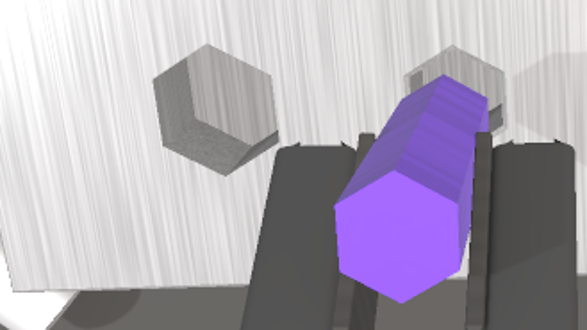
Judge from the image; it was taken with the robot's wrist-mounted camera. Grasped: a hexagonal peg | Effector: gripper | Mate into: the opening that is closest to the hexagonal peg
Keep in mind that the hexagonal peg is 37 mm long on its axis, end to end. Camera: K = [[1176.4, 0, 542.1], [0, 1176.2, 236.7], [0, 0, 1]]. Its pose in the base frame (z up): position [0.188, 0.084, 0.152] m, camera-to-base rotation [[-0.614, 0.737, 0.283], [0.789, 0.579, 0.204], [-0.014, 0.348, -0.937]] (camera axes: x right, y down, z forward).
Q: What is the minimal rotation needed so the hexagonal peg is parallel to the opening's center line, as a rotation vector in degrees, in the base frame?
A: [-1, 2, 0]
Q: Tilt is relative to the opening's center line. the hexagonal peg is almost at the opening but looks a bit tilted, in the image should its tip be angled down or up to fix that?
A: its tip should be angled up.
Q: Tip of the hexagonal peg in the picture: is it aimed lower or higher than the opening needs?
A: lower
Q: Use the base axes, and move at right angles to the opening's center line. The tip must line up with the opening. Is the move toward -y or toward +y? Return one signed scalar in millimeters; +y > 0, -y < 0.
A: 0.5
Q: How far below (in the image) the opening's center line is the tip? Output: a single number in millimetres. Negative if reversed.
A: -0.7
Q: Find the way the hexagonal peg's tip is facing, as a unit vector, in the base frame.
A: [0.03, 0.02, -1.00]
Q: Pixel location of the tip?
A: [445, 123]
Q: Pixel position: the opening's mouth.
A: [455, 102]
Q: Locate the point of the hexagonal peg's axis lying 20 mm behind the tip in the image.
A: [423, 175]
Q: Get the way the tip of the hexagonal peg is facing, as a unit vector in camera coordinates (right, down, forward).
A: [0.02, -0.32, 0.95]
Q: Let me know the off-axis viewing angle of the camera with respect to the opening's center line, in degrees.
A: 15
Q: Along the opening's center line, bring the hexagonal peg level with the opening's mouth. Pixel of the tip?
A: [455, 96]
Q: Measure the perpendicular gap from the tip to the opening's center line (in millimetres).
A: 0.7
